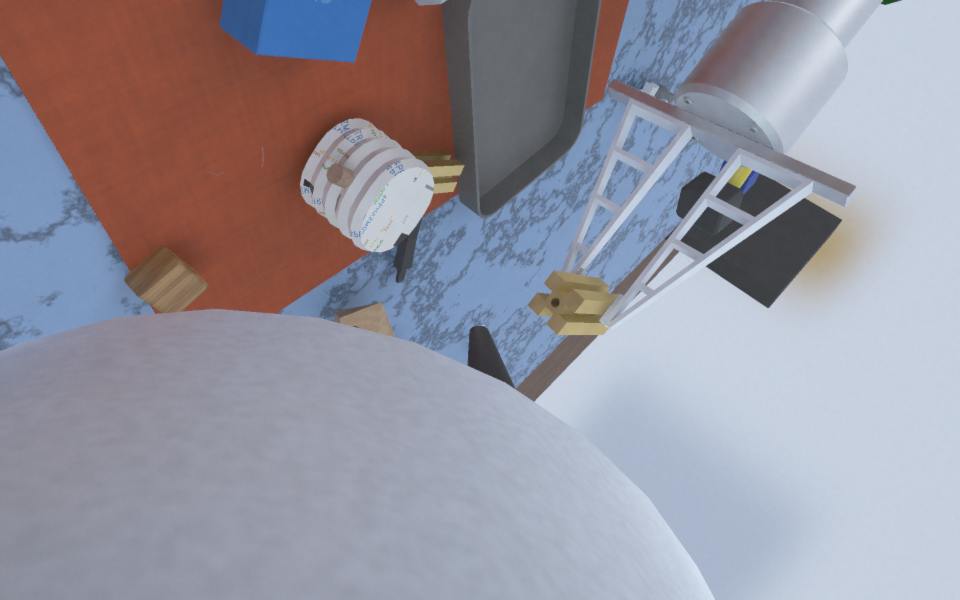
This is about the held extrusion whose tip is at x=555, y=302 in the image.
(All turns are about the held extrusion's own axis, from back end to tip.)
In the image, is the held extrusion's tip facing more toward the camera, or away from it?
toward
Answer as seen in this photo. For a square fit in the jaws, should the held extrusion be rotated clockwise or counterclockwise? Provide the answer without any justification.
counterclockwise
